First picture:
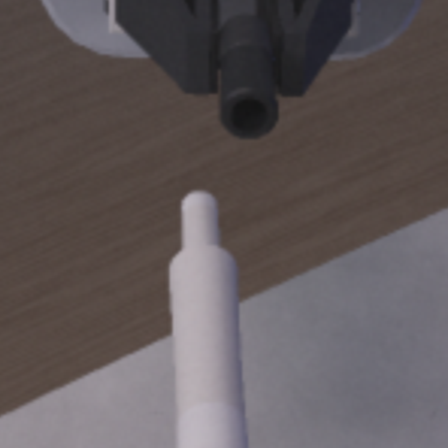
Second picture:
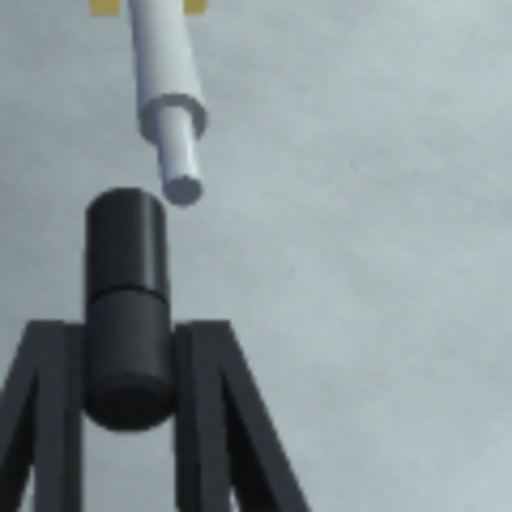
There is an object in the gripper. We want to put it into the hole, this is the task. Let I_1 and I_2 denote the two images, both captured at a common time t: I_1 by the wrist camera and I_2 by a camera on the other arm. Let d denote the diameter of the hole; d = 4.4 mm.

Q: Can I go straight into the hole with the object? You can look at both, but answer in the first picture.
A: Not yet. Swing the object's back end 2° to the left and 2° nearer to the camera, pivoting on its tip. Move the object 6 mm to the right and 6 mm nearer to the camera. Then push it straight in.
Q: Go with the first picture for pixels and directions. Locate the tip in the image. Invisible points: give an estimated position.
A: (199, 205)
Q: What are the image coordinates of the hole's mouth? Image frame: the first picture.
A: (249, 115)
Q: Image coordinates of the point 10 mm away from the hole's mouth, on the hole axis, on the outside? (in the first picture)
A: (251, 157)
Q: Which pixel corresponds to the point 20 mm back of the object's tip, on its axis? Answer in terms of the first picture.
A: (205, 321)
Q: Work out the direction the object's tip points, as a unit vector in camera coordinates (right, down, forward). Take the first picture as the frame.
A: [-0.05, -0.72, 0.69]
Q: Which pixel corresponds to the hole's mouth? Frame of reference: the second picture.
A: (125, 214)
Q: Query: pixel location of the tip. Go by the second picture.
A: (183, 191)
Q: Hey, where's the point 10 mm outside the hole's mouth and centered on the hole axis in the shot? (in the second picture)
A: (124, 147)
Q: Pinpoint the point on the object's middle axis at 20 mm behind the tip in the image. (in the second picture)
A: (166, 80)
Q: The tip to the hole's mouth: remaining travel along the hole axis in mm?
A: 11 mm
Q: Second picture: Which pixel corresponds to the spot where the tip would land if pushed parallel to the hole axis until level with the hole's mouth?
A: (188, 263)
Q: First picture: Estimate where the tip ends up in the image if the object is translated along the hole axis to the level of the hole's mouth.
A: (200, 158)
